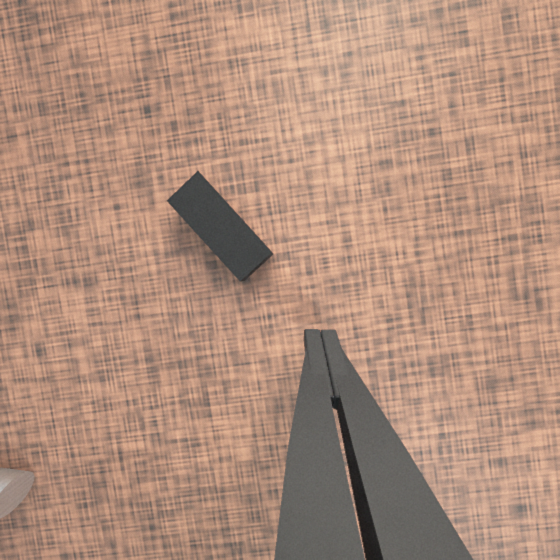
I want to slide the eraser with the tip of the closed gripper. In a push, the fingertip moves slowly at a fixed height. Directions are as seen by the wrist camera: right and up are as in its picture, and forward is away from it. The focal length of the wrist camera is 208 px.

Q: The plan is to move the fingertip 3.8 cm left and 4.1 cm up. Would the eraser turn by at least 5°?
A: No.

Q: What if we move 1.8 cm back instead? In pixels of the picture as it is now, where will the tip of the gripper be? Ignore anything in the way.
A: (326, 345)

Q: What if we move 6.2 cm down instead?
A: (319, 448)
